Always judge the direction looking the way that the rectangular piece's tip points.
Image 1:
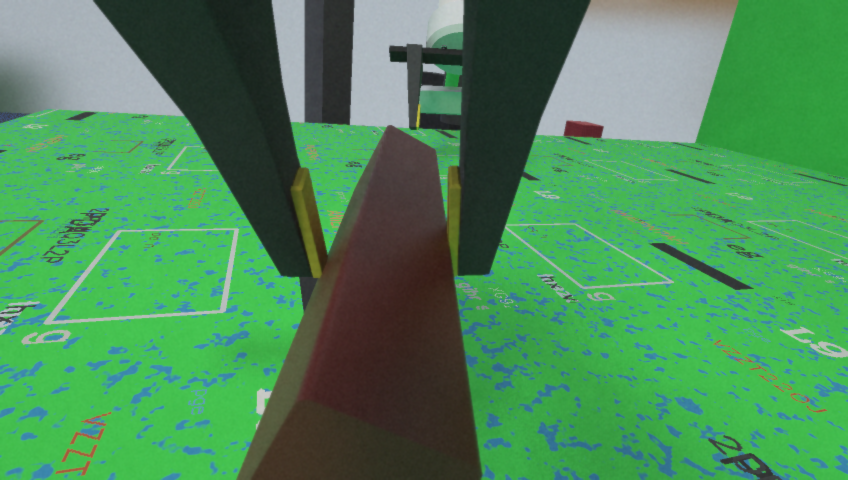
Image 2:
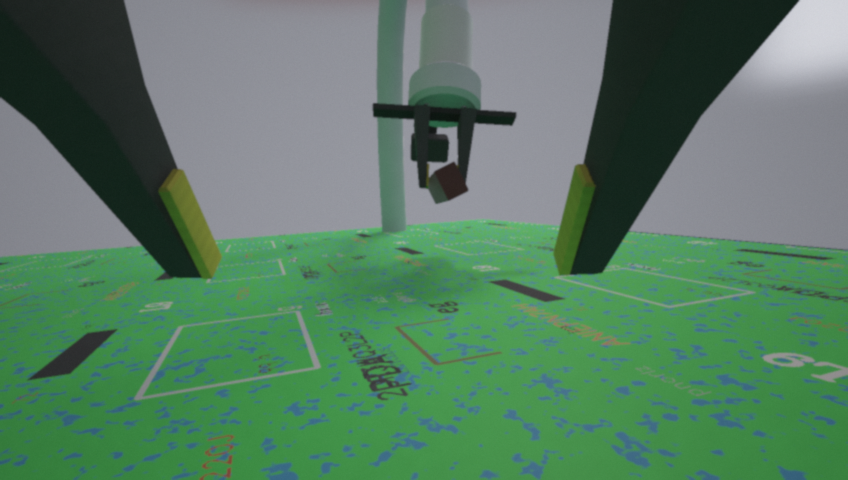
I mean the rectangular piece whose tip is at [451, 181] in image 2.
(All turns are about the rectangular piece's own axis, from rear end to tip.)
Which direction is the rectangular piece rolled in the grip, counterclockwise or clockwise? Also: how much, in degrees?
30.0° clockwise
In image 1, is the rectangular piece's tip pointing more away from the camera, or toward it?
away
